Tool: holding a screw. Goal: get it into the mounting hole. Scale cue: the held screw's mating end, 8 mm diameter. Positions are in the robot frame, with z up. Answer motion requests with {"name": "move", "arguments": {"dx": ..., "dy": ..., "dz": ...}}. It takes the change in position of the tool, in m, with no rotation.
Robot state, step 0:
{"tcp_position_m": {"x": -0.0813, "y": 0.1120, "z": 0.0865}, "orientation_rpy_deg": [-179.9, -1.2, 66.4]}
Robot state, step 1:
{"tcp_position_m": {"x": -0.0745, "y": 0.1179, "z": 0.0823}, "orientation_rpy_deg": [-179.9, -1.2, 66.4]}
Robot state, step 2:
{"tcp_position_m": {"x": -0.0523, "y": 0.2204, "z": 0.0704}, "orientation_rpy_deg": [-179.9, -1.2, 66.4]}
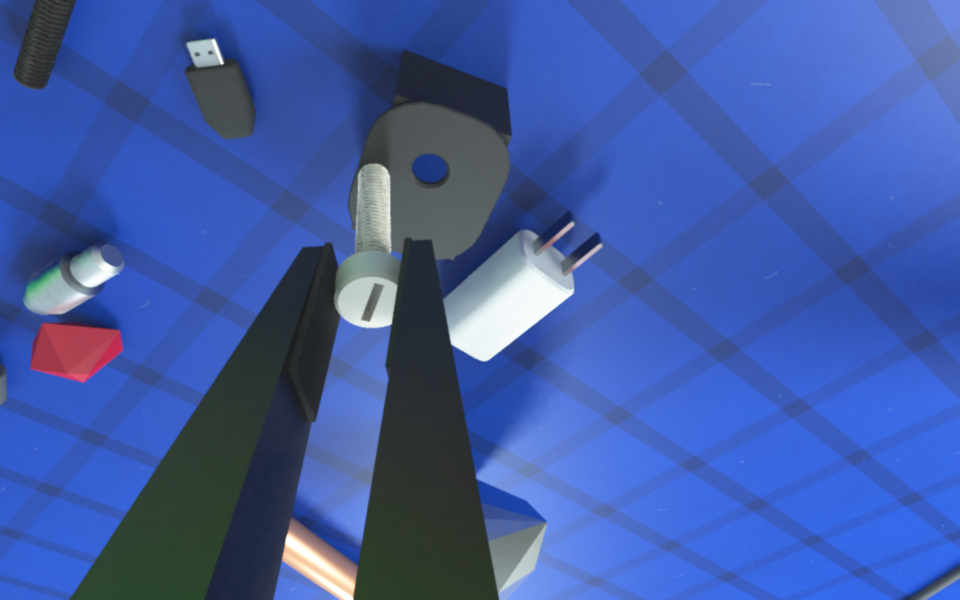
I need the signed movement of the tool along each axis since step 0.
{"x": 0.0290, "y": 0.1084, "z": -0.0161}
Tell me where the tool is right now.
{"x": -0.0523, "y": 0.2204, "z": 0.0704}
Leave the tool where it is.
{"name": "move", "arguments": {"dx": 0.0000, "dy": 0.0000, "dz": 0.0000}}
